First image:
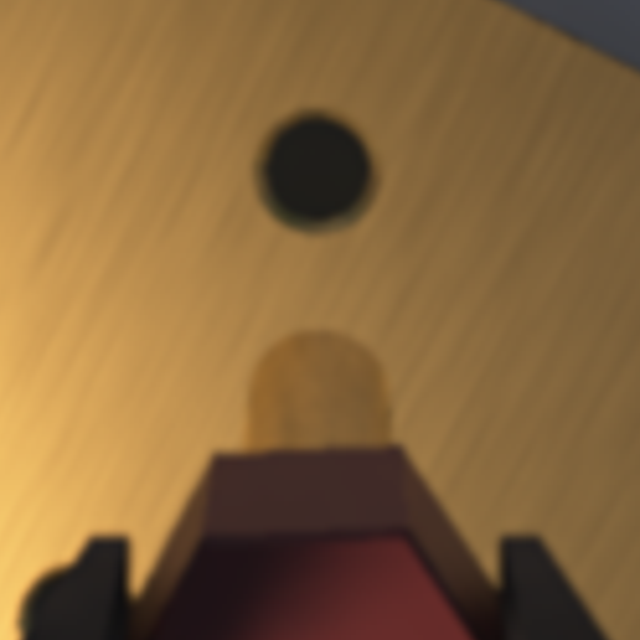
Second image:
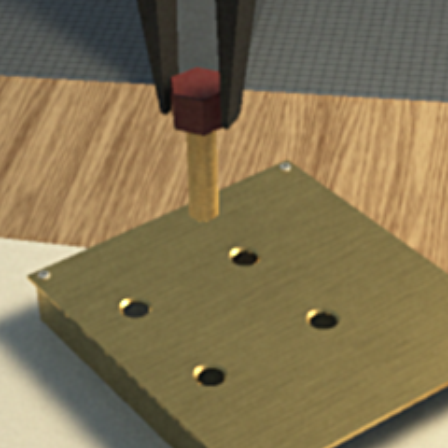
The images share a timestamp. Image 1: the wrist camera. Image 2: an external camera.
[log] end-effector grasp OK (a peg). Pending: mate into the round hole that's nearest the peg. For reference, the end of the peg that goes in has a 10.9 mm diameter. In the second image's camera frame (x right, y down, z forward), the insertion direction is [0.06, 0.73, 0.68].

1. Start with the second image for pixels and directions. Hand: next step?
It's lined up and straight, so slide it straight in.
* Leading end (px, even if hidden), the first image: [318, 394]
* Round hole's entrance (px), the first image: [317, 171]
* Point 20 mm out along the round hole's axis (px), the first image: [317, 215]
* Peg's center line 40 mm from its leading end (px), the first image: [315, 595]
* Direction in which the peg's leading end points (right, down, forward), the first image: [0.01, -0.16, 0.99]
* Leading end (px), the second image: [203, 214]
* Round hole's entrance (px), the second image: [210, 375]
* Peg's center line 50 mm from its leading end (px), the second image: [200, 96]
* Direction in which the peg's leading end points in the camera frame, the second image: [0.06, 0.73, 0.68]
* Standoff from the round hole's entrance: 79.8 mm
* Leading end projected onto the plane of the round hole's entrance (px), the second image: [210, 375]
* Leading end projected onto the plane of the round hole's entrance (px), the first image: [317, 168]
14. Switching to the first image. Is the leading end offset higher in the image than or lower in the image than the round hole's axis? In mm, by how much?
Higher, 0.4 mm
